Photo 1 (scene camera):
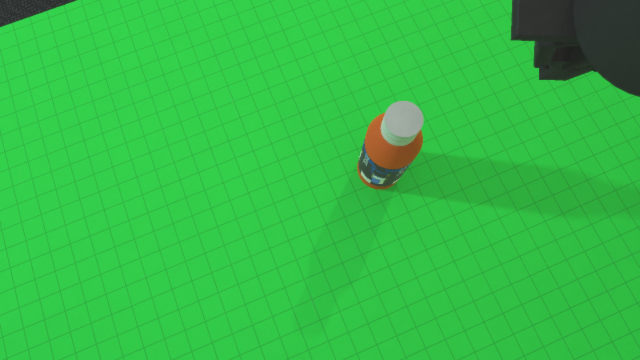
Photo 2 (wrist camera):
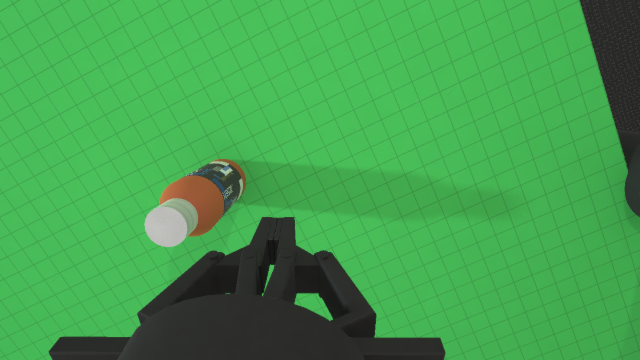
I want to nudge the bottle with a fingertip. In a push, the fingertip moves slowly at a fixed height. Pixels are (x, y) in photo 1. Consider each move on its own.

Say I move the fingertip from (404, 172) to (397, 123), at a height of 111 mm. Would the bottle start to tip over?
Yes

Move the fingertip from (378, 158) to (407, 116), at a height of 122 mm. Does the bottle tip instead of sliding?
Yes.
